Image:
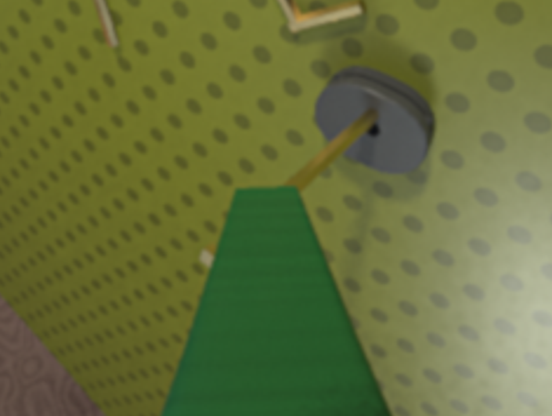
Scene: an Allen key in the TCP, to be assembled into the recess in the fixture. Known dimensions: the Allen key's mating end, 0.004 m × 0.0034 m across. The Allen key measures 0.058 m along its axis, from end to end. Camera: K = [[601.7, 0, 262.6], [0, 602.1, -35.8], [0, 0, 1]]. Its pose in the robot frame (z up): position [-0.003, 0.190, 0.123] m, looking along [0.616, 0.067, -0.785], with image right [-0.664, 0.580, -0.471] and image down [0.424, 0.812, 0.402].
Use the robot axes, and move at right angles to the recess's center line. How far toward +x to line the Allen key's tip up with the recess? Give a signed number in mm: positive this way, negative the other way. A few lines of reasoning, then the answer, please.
Move to the right ≈ 1.3 mm, along [-0.54, 0.84, 0.00]
Move away from the viewer ≈ 5.2 mm, along [0.84, 0.54, 0.00]
x: 1.3 × -0.54 + 5.2 × 0.84 = 3.7 mm
So: +3.7

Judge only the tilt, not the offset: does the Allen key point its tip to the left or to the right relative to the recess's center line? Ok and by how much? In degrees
12° right

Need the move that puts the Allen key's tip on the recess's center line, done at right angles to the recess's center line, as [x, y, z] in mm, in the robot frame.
[3.7, 3.9, 0.0]

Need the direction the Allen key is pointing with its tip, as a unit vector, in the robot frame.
[-0.11, 0.18, -0.98]

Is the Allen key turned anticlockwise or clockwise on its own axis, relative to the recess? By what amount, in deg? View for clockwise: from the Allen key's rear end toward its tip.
Unclear from this view: somewhere between 28° clockwise and 20° anticlockwise. I'd look again from closer, or from another side.

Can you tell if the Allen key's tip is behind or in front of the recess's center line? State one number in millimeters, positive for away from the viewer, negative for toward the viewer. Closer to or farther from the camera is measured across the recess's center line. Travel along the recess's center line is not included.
-5.2

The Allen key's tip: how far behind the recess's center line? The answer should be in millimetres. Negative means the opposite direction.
-5.2

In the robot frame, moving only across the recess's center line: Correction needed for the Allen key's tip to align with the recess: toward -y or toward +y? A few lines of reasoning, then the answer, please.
Move to the right ≈ 1.3 mm, along [-0.54, 0.84, 0.00]
Move away from the viewer ≈ 5.2 mm, along [0.84, 0.54, 0.00]
y: 1.3 × 0.84 + 5.2 × 0.54 = 3.9 mm
So: +y
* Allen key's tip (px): (373, 113)
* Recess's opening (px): (371, 129)
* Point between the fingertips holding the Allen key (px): (266, 205)
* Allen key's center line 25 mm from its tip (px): (314, 167)
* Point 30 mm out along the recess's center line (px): (324, 216)
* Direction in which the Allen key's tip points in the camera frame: [0.64, -0.29, 0.71]

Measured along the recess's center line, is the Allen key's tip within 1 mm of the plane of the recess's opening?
Yes
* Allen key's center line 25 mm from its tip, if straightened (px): (335, 184)
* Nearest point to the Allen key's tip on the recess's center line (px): (370, 130)
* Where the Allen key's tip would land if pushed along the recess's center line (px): (374, 112)
